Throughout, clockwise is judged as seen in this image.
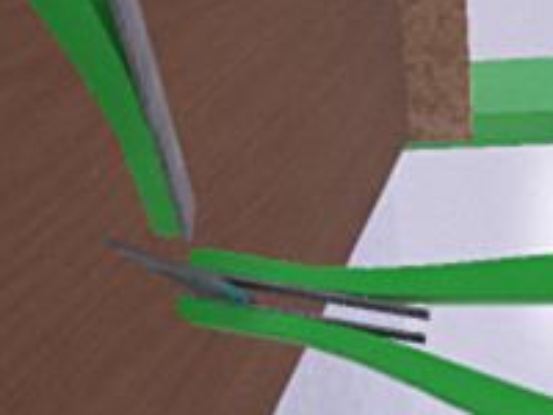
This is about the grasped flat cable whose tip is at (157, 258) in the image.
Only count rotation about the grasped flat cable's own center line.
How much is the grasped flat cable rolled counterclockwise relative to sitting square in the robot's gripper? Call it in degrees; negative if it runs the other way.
-12.2
